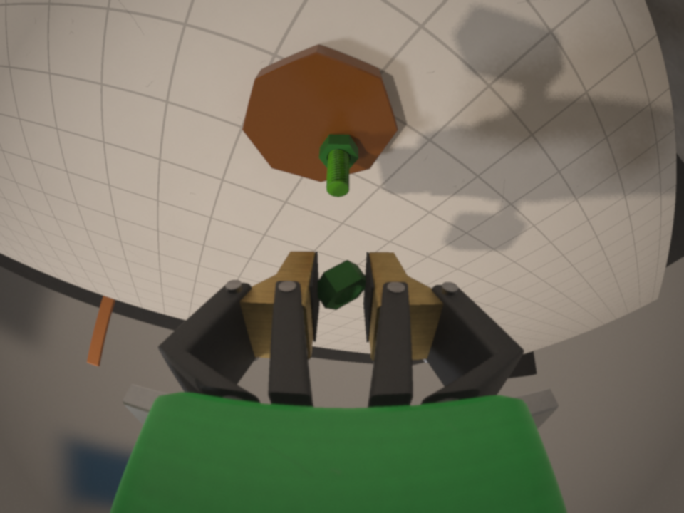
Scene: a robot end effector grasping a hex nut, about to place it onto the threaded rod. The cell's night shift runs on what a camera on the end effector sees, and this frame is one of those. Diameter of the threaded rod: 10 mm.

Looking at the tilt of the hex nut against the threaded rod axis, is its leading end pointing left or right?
left
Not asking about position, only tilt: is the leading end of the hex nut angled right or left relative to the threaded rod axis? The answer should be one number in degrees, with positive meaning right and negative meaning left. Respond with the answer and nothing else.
-32
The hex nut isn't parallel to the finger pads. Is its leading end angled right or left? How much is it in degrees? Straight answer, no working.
32 degrees left
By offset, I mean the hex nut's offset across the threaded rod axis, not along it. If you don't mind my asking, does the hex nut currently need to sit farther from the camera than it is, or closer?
closer
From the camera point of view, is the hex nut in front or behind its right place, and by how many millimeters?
Behind, 4.8 mm
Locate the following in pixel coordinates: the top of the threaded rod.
x=337, y=189
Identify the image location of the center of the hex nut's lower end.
x=335, y=276
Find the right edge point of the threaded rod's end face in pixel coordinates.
x=349, y=190
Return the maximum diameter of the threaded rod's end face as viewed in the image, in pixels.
23
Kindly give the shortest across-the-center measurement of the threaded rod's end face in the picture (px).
16
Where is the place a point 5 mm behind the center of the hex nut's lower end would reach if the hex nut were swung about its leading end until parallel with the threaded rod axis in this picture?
x=335, y=289
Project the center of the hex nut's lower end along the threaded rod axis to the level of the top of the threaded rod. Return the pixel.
x=337, y=197
